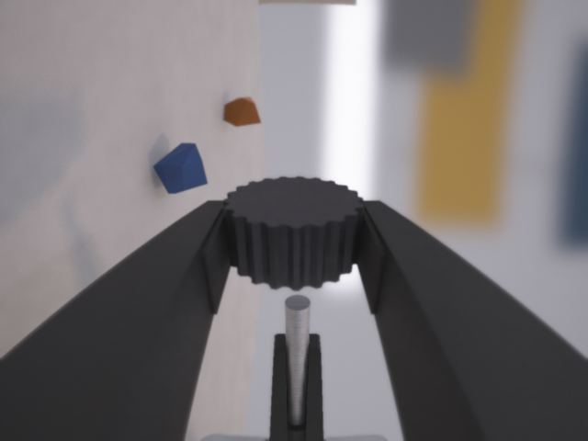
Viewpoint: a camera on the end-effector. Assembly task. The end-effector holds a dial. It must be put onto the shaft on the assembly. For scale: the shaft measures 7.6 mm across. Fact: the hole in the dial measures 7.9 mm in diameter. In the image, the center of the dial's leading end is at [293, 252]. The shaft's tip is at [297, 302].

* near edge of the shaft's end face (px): [297, 310]
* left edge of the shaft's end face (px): [284, 302]
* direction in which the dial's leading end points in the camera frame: [0.00, 0.91, 0.42]

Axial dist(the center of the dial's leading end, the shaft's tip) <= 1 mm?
no
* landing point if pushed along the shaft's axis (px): [293, 301]

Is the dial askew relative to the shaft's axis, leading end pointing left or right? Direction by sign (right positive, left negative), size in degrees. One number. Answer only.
0

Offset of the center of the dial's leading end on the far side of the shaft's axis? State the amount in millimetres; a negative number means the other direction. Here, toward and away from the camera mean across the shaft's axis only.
+0.6
